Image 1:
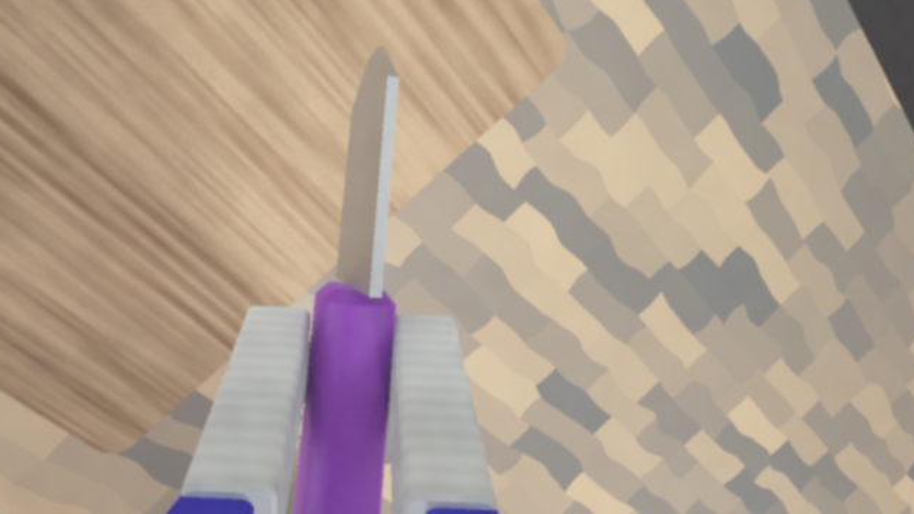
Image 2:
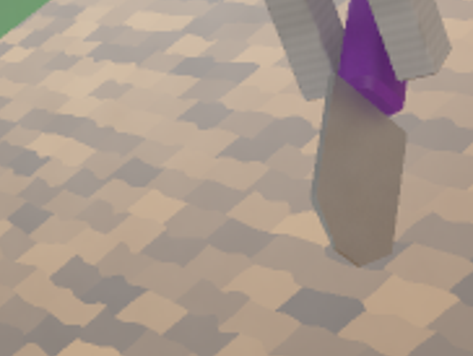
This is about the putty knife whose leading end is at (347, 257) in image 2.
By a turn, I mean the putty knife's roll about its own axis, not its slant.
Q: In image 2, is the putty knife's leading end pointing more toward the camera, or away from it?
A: toward

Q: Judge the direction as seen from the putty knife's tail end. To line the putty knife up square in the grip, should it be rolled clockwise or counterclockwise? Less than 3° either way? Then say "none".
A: counterclockwise

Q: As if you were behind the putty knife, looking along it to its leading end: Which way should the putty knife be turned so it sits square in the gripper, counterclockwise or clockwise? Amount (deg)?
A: 13° counterclockwise

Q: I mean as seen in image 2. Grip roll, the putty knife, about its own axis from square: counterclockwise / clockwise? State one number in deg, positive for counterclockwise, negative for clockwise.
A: 13

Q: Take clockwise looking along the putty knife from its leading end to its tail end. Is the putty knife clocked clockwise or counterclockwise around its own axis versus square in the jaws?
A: counterclockwise
